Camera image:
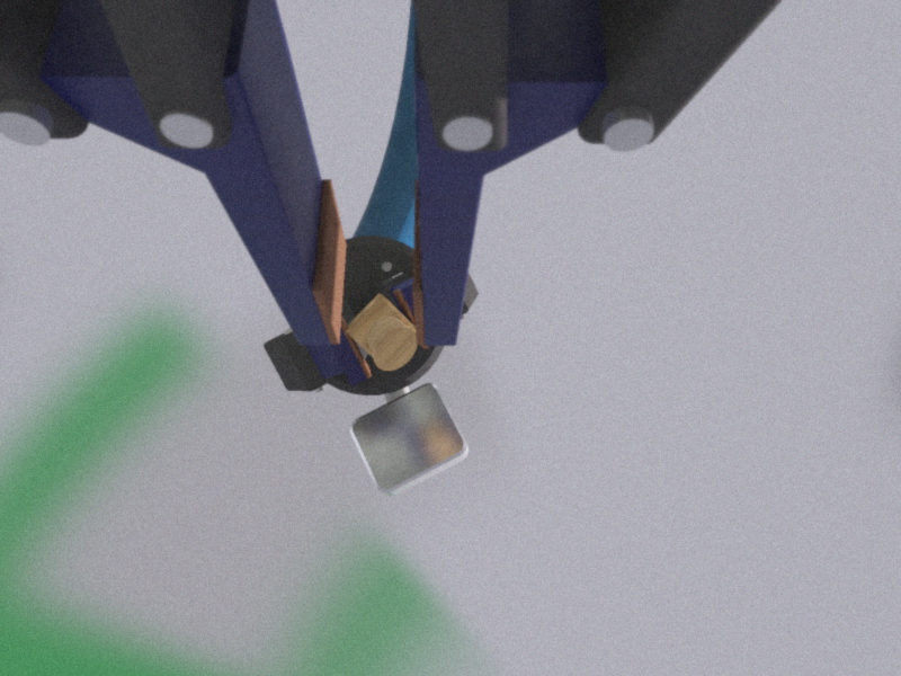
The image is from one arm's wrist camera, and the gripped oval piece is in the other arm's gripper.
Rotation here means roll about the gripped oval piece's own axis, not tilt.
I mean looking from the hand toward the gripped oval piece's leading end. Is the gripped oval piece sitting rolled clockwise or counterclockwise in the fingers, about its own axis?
Clockwise
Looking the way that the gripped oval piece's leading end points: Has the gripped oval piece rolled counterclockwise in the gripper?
No
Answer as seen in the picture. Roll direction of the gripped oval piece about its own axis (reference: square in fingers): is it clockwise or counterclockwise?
Counterclockwise
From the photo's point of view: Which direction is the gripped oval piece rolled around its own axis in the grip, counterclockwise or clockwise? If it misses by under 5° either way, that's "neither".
Counterclockwise
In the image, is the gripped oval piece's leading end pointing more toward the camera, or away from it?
Toward
